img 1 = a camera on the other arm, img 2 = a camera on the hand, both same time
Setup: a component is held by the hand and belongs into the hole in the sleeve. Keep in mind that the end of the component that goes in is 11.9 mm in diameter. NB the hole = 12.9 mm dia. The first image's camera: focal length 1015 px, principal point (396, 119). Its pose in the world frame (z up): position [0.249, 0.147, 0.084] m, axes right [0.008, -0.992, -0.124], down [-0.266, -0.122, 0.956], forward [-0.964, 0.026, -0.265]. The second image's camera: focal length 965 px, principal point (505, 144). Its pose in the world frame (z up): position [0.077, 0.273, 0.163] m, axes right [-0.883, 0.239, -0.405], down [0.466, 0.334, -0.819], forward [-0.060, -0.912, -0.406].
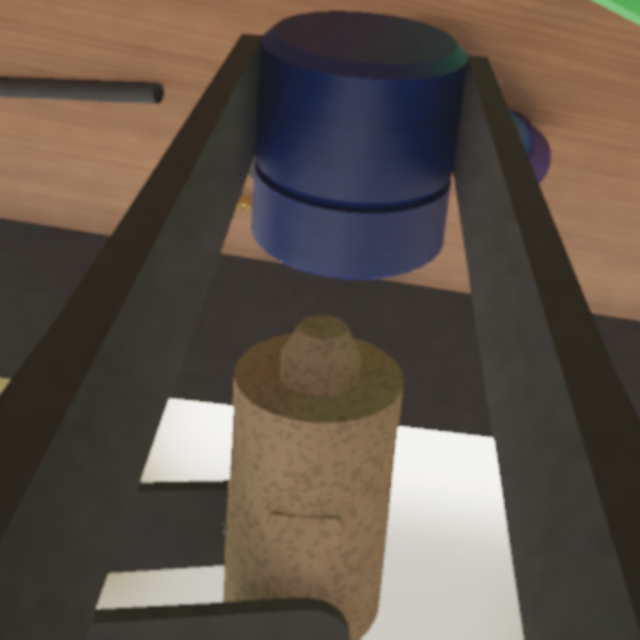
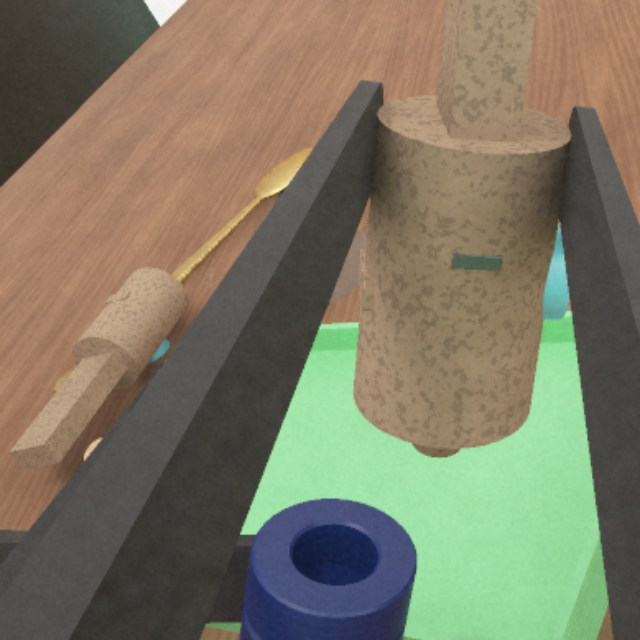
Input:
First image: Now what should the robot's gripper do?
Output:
Tilt the component's back end 4 degrees farther from the camera, pivoting on its tip. Shift the component 2.2 mm right and 11.6 mm closer to the camera. Then push it straight in.
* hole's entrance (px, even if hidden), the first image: (347, 232)
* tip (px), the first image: (323, 327)
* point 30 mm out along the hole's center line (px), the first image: (330, 425)
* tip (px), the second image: (436, 442)
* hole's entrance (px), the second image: (335, 551)
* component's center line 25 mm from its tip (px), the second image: (455, 285)
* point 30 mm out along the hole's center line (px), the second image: (364, 377)
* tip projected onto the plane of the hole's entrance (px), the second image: (413, 564)
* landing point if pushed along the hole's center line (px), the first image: (334, 193)
